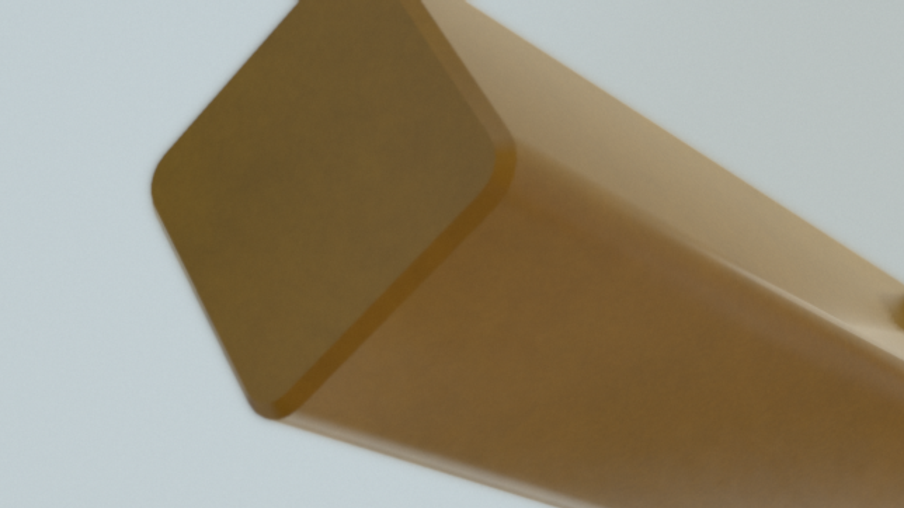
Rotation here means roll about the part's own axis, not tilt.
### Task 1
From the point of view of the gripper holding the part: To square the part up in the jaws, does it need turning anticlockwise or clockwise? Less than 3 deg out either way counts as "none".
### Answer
clockwise

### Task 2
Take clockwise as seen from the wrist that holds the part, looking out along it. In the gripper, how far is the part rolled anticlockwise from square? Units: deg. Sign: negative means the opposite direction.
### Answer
16

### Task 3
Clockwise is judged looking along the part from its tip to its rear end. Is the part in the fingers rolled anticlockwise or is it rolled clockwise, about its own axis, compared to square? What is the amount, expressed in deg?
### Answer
clockwise, 16 deg
